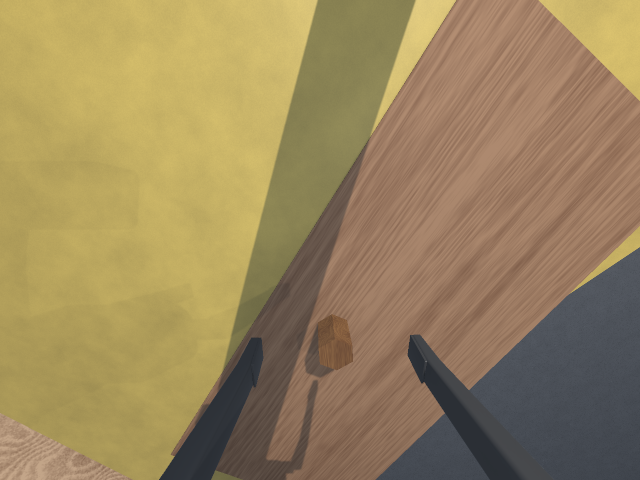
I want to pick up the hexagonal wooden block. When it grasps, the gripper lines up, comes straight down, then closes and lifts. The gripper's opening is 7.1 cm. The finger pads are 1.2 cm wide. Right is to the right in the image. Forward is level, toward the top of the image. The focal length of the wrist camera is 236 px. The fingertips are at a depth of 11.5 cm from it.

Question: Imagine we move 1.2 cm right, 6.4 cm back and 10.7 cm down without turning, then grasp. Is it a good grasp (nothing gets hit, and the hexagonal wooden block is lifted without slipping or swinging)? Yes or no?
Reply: No

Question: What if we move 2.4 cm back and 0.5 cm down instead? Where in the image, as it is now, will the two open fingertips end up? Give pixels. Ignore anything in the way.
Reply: [267, 377] and [399, 375]

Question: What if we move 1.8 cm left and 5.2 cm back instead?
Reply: [236, 424] and [365, 421]
